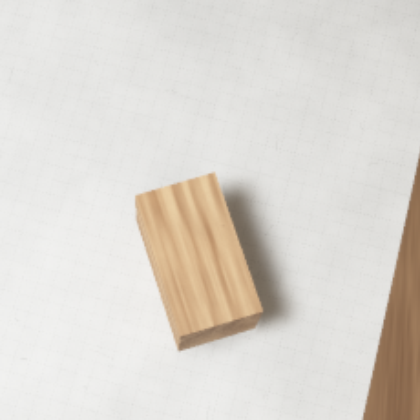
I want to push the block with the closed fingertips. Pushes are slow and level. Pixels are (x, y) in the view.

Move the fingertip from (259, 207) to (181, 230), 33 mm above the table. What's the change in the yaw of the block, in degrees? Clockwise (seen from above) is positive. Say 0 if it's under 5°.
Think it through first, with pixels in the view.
In the view, it goes mostly left.
The center of mass is at (196, 263). Projected to the push's height, it's at (197, 257).
The push's line passes above the center of mass.
Pushing left, above the center of mass, turns it counterclockwise.
Answer: -35
